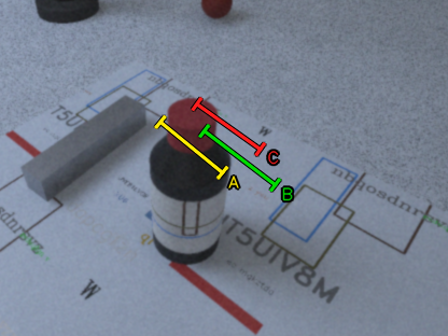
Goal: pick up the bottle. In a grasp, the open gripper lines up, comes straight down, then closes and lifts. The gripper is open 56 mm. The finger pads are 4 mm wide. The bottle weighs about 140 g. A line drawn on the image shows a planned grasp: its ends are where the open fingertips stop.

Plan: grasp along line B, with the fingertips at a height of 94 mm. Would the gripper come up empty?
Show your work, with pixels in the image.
Open fingertips: [204, 131] and [275, 184]
Way in: a finger hits the bottle at [203, 101].
Answer: Yes.
